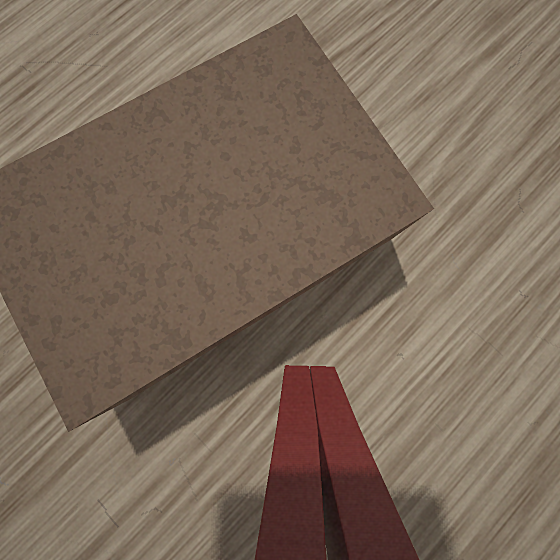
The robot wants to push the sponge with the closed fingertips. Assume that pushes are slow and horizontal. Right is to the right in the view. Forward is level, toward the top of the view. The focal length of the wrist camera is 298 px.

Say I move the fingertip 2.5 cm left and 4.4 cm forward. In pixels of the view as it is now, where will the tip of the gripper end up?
(228, 246)

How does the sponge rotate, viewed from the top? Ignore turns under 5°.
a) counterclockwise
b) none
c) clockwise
b

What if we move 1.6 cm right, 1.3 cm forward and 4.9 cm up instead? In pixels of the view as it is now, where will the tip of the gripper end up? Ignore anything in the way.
(451, 368)

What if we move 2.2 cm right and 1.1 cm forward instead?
(379, 351)
